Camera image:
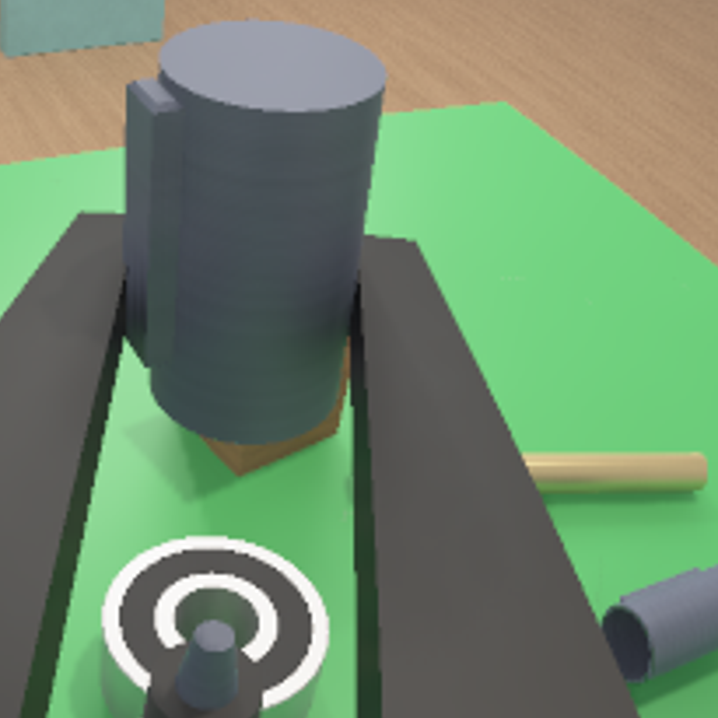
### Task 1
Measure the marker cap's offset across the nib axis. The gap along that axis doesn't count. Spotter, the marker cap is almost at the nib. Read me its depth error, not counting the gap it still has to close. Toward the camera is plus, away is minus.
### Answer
-7.4 mm
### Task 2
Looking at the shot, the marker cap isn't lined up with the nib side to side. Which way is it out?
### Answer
Left
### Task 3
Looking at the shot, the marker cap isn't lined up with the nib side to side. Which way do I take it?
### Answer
Right
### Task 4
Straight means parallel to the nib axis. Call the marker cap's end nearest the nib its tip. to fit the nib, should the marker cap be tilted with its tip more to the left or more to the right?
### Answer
left
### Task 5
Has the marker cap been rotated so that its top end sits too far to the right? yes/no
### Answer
no
